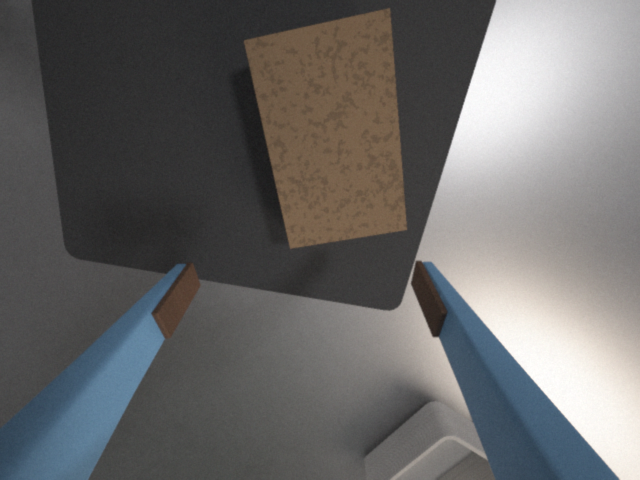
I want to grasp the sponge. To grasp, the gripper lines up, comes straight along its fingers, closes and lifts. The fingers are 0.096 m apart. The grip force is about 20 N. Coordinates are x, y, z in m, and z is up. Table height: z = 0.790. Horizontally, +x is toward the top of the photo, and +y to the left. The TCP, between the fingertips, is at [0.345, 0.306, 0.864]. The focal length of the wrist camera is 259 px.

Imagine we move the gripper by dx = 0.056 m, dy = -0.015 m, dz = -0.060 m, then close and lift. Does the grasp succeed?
Yes

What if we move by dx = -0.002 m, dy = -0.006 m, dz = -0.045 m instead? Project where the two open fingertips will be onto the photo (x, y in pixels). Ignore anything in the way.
[241, 245] and [398, 243]

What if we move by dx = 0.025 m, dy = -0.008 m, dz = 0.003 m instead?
[203, 220] and [442, 217]

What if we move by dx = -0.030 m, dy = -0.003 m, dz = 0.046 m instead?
[153, 421] and [460, 423]
